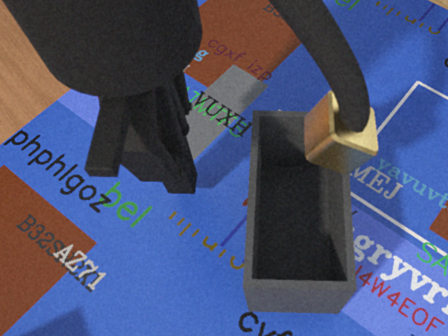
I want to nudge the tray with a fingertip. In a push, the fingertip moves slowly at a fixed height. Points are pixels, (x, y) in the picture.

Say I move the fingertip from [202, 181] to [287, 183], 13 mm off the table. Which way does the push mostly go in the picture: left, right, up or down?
right

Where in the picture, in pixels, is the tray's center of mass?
[295, 216]

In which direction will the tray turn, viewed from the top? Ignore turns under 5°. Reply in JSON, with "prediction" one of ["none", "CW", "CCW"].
{"prediction": "CW"}
